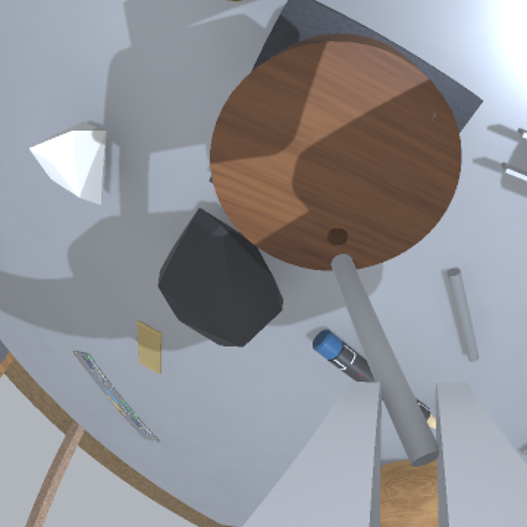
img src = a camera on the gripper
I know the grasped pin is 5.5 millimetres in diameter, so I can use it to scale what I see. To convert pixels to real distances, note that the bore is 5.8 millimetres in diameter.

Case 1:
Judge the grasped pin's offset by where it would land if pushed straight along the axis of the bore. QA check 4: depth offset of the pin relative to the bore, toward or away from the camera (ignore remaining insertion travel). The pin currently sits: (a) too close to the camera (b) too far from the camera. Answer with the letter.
b
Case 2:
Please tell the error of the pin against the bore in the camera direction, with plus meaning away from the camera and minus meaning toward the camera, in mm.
+2.3 mm
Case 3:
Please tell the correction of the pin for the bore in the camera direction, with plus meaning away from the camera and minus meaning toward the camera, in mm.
-2.3 mm
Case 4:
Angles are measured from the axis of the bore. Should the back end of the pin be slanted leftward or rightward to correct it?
It should be slanted leftward.
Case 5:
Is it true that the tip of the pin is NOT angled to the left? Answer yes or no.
no
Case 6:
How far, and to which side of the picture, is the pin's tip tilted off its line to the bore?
14° to the left
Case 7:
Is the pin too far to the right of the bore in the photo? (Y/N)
Y
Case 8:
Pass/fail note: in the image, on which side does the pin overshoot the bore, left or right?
Right
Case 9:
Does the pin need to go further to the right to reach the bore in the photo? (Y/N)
N
